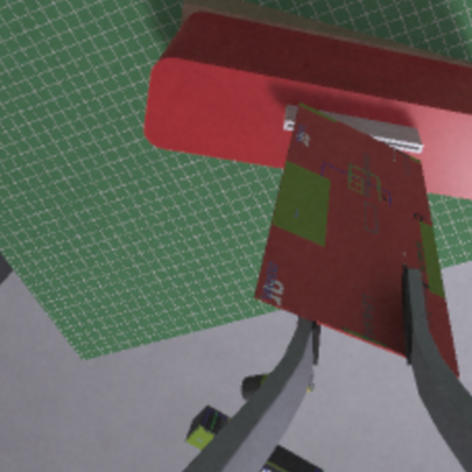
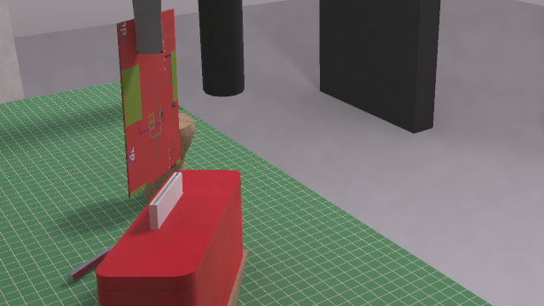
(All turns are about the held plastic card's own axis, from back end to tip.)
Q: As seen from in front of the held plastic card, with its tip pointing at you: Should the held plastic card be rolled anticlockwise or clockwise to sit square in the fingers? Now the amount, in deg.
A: 29° clockwise
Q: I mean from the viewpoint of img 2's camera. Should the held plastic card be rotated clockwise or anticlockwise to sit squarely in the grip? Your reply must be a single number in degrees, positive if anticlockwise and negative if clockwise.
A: 29
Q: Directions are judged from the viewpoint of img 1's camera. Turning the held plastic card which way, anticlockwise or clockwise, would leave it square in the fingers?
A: anticlockwise
